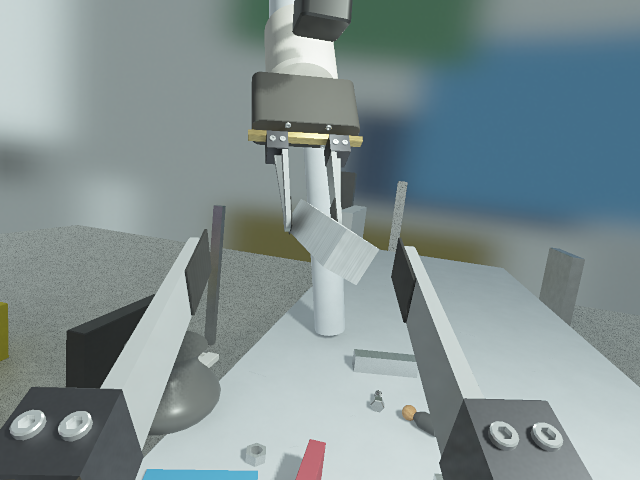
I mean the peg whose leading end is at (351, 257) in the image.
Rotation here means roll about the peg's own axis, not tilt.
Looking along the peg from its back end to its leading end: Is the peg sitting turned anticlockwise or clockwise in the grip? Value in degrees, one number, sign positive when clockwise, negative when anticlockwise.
-30
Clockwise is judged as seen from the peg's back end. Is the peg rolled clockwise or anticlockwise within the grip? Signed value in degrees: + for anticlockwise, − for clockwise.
30
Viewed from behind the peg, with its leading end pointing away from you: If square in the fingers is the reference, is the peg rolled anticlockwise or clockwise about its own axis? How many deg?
30 degrees anticlockwise
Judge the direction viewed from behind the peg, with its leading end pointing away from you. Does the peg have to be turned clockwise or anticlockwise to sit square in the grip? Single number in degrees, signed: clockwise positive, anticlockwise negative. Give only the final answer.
30
